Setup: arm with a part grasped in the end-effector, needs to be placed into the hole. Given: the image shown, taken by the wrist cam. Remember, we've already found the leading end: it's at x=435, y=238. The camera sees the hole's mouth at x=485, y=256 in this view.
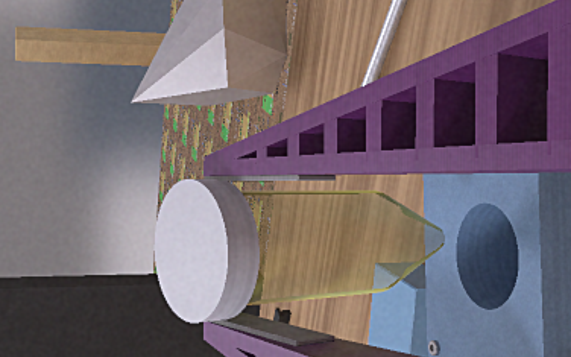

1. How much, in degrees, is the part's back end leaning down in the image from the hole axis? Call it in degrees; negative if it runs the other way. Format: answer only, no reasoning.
+2
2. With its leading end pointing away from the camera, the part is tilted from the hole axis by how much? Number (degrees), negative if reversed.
+18
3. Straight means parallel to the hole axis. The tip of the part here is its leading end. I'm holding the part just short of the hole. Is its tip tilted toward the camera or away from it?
Away from the camera.
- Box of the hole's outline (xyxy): [456, 203, 518, 309]
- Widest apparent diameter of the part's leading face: 24 px
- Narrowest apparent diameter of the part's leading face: 19 px
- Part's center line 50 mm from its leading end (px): x=294, y=245
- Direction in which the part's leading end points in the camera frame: [0.85, -0.01, 0.52]
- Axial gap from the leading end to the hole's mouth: 16.5 mm
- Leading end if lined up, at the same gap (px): x=433, y=257
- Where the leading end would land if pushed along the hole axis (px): x=488, y=237
